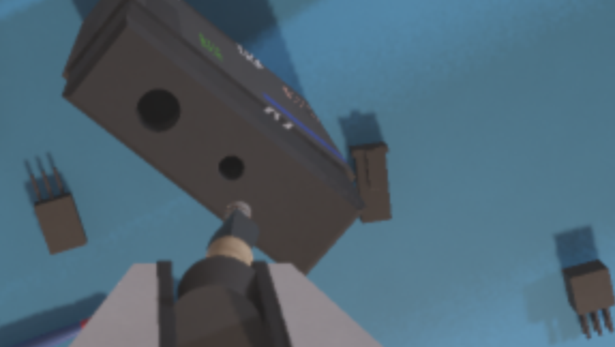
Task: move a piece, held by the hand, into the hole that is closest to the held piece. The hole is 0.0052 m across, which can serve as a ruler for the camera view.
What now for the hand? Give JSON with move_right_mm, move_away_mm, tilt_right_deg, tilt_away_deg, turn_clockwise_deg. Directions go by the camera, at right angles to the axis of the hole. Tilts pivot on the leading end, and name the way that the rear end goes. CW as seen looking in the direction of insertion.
{"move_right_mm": 0.7, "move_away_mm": -2.7, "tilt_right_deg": 6, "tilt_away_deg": 6, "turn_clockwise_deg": 0}
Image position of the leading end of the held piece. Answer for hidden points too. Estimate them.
x=238, y=212
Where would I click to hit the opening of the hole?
x=231, y=167
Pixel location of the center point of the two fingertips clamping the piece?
x=211, y=287
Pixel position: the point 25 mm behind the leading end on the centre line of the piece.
x=231, y=247
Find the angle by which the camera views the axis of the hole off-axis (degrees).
15
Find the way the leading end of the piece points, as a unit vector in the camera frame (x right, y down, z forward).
[0.12, -0.21, 0.97]
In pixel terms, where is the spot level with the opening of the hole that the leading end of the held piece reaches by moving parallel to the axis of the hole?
x=230, y=181
